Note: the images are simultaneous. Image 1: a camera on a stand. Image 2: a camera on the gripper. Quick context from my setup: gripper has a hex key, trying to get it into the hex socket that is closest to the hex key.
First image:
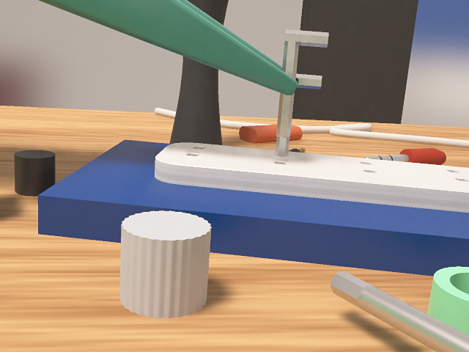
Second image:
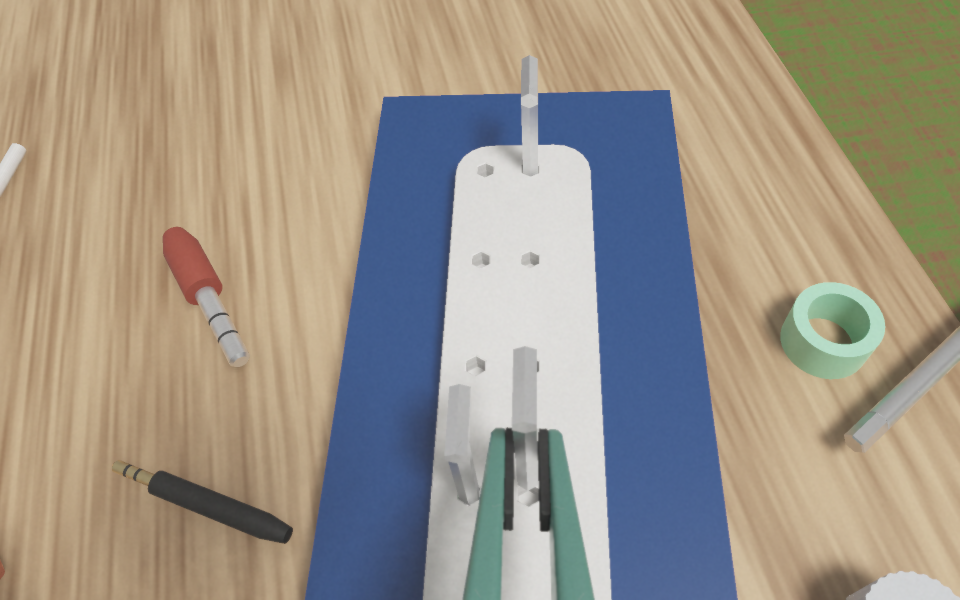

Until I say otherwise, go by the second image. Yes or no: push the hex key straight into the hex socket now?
Yes. It's lined up and straight, so push it straight in.
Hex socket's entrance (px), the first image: (280, 162)
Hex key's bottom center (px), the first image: (283, 136)
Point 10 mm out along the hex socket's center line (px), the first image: (282, 137)
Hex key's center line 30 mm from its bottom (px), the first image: (290, 56)
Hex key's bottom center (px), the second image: (527, 479)
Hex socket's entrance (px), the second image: (528, 494)
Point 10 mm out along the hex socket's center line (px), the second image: (527, 480)
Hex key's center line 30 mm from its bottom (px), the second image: (525, 428)
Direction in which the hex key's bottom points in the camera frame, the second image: [0.07, 0.53, 0.84]
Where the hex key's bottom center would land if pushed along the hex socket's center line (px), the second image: (528, 494)
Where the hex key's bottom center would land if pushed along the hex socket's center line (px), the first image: (280, 162)
